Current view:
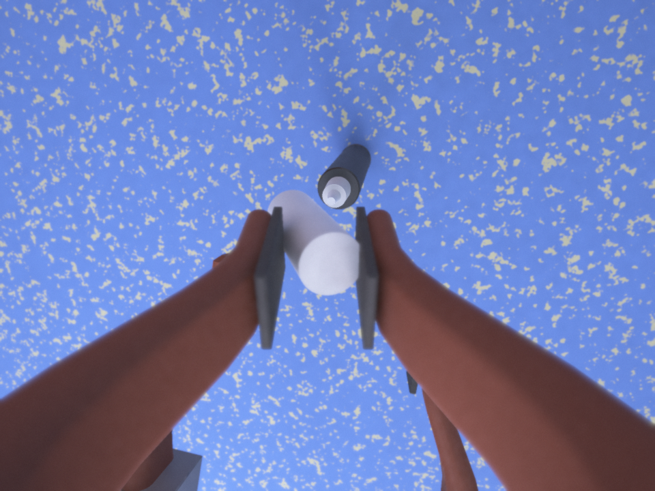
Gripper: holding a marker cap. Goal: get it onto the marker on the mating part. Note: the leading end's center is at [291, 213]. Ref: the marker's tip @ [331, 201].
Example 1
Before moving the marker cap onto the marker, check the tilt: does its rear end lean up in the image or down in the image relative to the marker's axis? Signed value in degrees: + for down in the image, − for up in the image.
+2
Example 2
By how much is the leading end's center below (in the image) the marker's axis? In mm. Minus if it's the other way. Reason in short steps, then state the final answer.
Leading end at [291, 213], marker at [331, 201]
Gap along the axis ≈ 32.5 mm
Pushed straight on, it lands at [312, 189]
Its miss has a component of 10.7 px up in the image
Scale that way ≈ 2.69 px/mm
Offset = 10.7 / 2.69 = 4.0 mm
Final answer: -4.0
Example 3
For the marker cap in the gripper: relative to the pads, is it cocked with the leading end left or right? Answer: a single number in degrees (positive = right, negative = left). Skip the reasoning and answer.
-17
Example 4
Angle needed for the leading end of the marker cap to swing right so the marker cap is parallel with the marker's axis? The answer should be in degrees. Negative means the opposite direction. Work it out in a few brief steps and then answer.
Leading end at [291, 213]
30 mm back along its center line: [321, 251]
If it were straight, that would be at [261, 249]
The difference has a component of 56.5 px right
At about 4.29 px/mm, that's 56.5 / 4.29 = 13.2 mm
Its rear end leans asin(13.2 / 30) = 26° that way, so its leading end points left
Final answer: +26
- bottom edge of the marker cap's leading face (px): [292, 237]
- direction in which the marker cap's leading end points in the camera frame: [-0.30, -0.35, 0.89]
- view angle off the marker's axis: 16°
